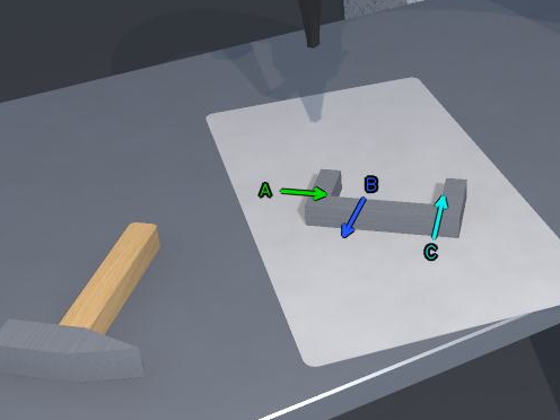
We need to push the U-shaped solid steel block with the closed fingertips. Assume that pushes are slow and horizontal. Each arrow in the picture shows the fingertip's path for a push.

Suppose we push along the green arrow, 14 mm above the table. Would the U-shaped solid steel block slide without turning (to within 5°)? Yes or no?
Yes
